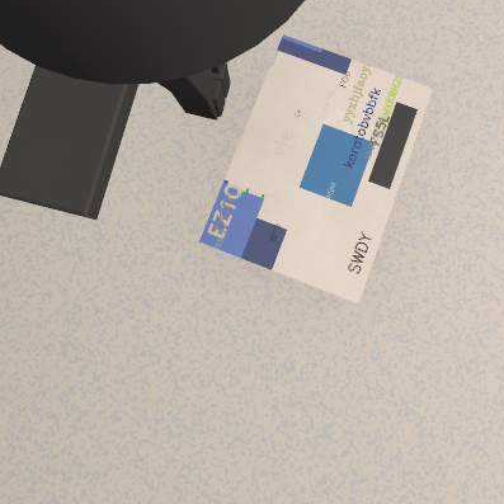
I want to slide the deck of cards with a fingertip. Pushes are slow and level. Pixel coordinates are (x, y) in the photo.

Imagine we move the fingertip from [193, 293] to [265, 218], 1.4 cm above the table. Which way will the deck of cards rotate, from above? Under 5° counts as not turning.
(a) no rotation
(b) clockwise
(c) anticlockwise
a
